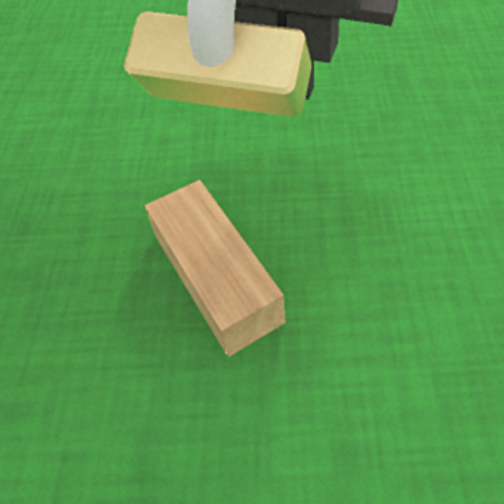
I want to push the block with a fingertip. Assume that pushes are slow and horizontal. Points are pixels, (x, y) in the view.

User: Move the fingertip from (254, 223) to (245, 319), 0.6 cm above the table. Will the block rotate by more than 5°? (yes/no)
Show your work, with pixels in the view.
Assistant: In the view, it goes mostly down.
The center of mass is at (213, 262). Projected to the push's height, it's at (214, 270).
The push's line passes right of the center of mass.
Pushing down, right of the center of mass, turns it clockwise.
Answer: yes
